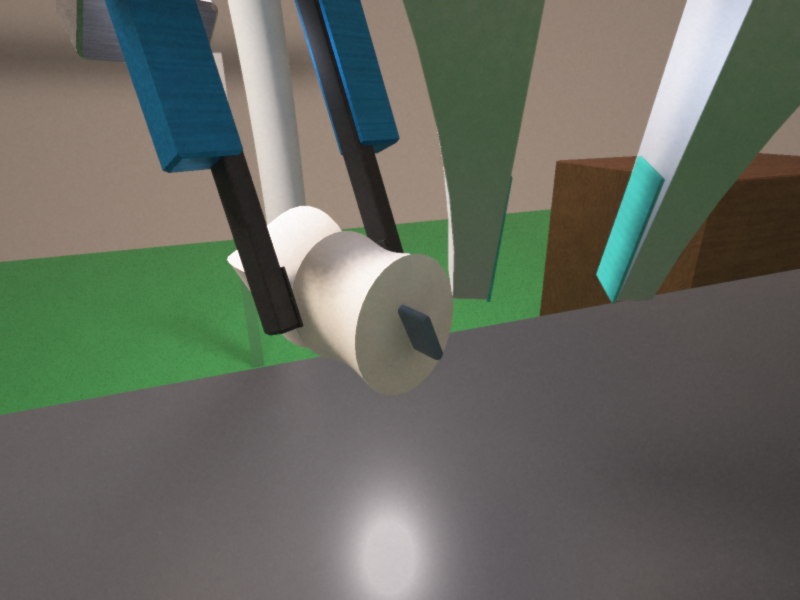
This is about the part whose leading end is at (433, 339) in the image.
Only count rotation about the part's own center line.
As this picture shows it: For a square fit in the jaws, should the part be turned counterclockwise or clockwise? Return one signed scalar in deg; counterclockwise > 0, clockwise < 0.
-27

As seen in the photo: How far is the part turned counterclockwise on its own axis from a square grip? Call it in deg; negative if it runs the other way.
27

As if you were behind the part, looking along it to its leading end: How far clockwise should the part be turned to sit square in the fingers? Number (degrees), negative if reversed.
-27

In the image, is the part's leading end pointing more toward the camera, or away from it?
Toward

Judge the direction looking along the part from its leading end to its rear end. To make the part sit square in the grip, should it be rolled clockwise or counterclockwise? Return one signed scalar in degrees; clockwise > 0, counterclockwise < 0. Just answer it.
27
